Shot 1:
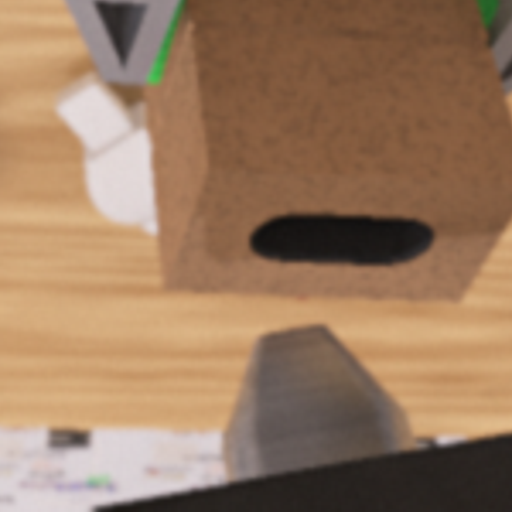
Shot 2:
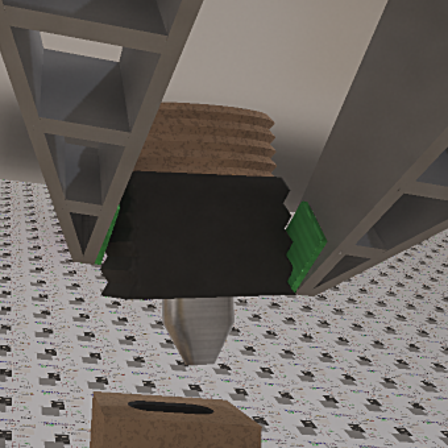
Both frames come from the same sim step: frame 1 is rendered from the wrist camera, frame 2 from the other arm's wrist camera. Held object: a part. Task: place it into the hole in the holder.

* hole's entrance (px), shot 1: [342, 240]
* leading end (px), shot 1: [291, 335]
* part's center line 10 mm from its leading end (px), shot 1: [320, 458]
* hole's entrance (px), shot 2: [170, 407]
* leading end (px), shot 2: [200, 363]
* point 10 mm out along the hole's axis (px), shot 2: [173, 354]
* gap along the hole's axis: 8 mm
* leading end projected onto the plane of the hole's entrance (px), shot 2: [198, 408]
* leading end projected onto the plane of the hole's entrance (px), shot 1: [276, 243]
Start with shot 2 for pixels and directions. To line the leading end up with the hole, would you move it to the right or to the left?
left
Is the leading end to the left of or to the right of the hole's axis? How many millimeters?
right, 5 mm
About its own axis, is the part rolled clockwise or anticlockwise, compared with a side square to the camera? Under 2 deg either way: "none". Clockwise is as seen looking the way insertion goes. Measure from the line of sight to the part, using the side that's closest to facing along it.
anticlockwise
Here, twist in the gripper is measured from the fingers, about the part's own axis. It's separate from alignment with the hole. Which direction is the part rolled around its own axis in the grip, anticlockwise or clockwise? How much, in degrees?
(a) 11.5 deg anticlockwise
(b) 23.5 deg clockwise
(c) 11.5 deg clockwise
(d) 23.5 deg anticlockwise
a
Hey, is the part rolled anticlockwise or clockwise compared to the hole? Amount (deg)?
anticlockwise, 16.5 deg
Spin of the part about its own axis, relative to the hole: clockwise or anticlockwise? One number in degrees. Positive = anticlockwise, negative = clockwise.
16.5
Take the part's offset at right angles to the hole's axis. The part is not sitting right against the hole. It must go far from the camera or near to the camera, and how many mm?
Near to the camera, by 2 mm.
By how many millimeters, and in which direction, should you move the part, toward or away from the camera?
2 mm toward the camera
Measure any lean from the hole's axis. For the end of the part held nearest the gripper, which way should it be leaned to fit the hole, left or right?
right
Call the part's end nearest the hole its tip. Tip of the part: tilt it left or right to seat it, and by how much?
Left by 4.3°
